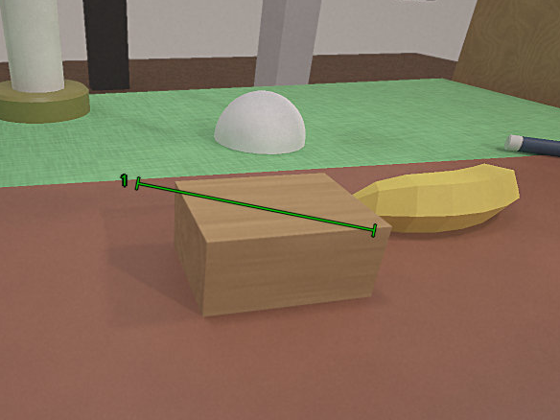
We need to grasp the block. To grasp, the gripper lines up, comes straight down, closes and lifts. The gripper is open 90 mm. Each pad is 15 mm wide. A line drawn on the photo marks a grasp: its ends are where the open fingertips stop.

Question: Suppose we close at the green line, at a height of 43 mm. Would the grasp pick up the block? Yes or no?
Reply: No
